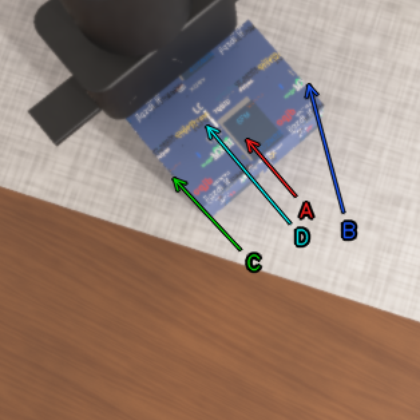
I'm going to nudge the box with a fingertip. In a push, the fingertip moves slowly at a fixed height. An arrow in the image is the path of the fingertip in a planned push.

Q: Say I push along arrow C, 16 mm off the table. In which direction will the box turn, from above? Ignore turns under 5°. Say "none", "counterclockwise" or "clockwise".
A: clockwise
